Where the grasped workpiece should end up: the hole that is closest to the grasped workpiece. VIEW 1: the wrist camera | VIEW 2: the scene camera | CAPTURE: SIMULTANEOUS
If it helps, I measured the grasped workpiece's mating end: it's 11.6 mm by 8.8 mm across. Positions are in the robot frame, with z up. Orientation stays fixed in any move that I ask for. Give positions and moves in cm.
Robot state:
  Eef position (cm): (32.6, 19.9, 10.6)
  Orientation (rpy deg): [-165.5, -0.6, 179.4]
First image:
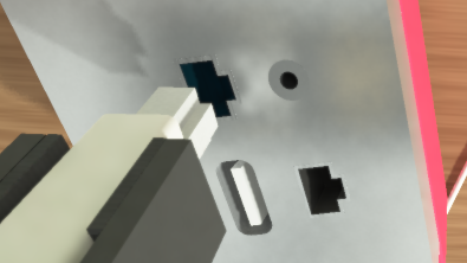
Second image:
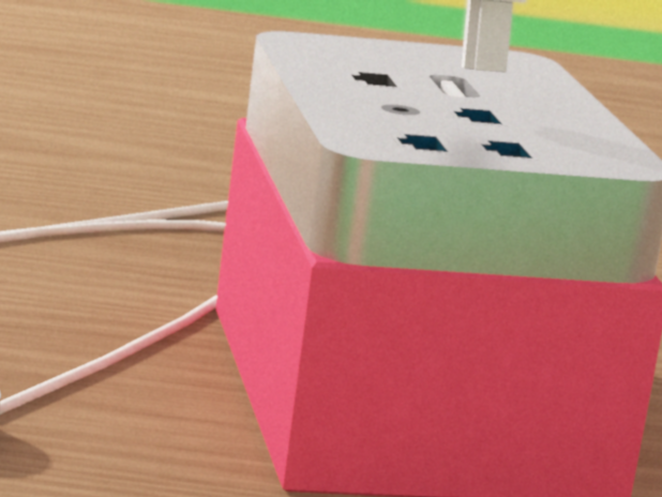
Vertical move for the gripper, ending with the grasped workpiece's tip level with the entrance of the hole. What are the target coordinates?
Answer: (32.6, 19.9, 9.6)
